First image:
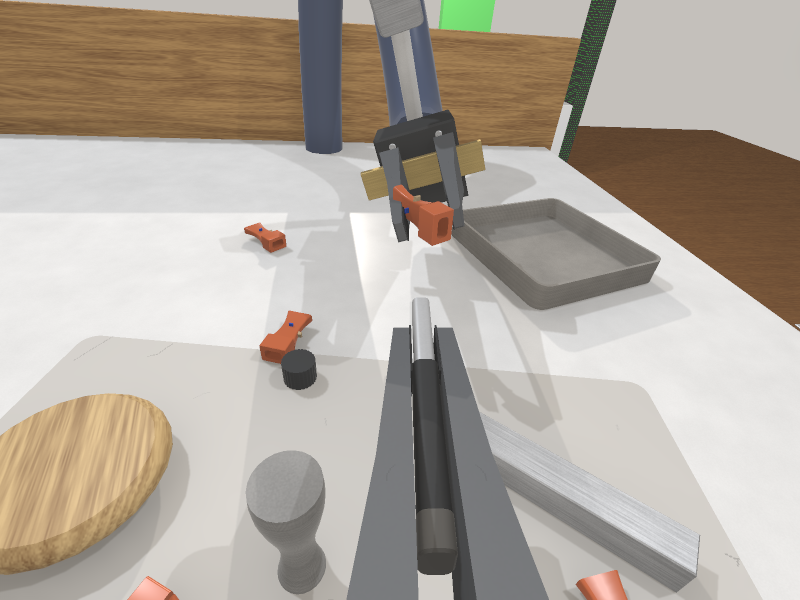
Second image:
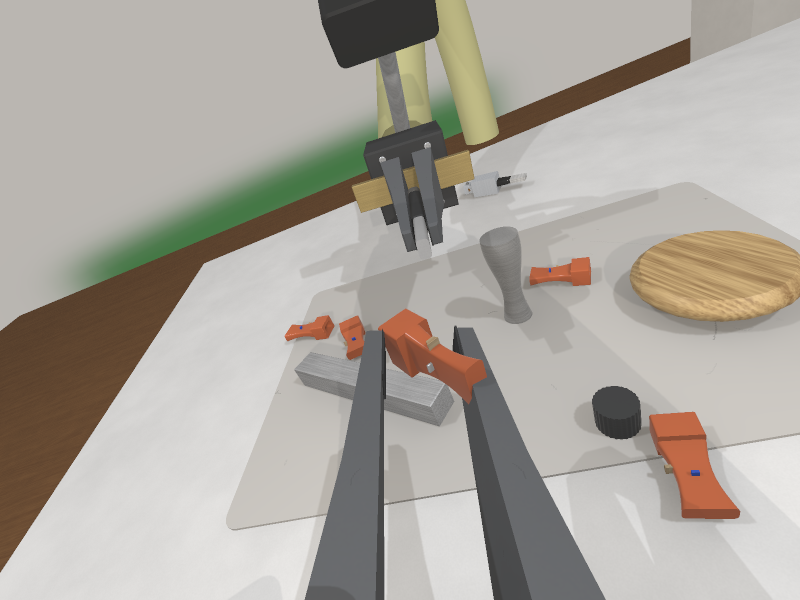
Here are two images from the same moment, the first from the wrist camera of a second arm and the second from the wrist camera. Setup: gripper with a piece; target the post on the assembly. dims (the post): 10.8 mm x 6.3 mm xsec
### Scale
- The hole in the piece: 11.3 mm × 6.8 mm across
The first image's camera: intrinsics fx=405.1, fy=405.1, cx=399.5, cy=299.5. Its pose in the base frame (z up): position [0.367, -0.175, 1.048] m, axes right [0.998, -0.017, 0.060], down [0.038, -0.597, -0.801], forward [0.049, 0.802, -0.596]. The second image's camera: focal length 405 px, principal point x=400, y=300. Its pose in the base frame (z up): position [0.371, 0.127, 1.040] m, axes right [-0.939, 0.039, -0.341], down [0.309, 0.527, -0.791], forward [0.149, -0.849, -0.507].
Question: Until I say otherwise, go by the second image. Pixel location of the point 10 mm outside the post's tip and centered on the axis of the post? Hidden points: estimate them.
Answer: x=425, y=258

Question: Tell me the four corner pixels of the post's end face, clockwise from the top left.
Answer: x=415, y=241, x=427, y=237, x=433, y=257, x=420, y=260

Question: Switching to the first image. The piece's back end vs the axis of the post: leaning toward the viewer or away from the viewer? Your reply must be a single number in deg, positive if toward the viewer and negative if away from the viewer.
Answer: +6.4

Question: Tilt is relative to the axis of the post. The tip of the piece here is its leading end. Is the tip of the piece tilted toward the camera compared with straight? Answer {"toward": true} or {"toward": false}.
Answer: {"toward": false}

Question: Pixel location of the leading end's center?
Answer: x=442, y=228

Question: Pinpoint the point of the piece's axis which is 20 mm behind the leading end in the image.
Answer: x=419, y=213

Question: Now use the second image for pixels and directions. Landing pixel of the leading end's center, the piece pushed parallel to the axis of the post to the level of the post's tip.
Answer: x=396, y=256

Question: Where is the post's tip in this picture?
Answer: x=424, y=249

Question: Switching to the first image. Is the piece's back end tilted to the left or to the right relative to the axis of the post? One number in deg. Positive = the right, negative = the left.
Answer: -33.9

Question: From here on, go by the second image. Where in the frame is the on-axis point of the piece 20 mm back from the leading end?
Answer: x=434, y=358

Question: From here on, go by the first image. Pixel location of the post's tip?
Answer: x=420, y=308

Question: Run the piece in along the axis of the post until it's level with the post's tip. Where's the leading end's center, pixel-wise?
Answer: x=457, y=308

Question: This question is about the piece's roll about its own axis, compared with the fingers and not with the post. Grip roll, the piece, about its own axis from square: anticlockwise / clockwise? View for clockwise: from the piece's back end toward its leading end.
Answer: Anticlockwise

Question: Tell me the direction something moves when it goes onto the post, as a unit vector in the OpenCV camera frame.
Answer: [0.00, 0.60, -0.80]

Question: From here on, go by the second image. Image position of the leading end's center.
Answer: x=399, y=336

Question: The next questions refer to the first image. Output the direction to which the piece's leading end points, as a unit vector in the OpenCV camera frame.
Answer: [0.56, 0.50, -0.65]
